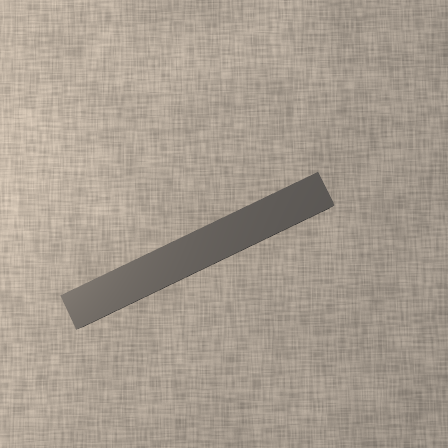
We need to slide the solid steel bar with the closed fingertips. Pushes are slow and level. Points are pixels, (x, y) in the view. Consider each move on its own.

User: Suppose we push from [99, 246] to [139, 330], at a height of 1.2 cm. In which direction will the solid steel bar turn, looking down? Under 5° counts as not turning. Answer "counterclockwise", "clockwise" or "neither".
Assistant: counterclockwise

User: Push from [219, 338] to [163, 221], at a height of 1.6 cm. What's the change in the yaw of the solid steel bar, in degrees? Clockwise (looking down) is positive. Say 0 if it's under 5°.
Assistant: 29

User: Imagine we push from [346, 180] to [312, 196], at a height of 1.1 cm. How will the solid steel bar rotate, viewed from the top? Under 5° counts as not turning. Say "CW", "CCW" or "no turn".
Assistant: no turn

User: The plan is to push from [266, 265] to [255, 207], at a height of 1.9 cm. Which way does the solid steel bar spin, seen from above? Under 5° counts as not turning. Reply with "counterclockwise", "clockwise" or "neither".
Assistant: counterclockwise

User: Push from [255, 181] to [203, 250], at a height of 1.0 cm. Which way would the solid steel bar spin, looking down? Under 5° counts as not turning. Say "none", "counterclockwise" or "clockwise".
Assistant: clockwise

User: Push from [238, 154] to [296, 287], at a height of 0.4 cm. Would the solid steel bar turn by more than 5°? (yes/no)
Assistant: yes

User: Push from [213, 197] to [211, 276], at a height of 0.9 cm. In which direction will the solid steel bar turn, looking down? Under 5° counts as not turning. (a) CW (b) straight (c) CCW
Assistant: a

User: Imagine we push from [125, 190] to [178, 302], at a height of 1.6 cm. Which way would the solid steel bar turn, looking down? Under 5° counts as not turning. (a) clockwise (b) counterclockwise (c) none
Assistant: b

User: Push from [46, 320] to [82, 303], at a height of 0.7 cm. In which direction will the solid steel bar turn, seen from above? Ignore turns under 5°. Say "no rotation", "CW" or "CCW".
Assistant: no rotation
